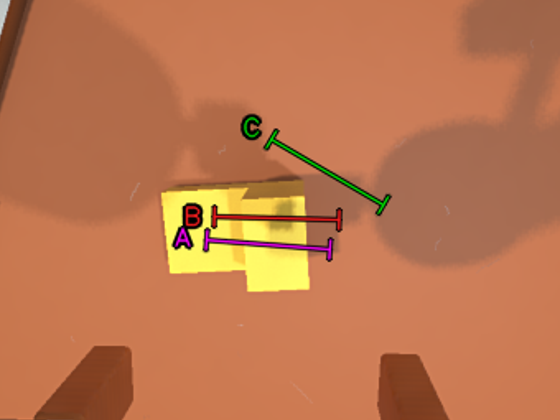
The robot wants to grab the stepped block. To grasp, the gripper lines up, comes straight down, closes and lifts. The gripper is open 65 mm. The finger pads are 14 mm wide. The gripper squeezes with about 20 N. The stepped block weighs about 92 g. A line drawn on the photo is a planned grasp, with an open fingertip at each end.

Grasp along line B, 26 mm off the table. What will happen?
It's held firmly, and lifts cleanly.
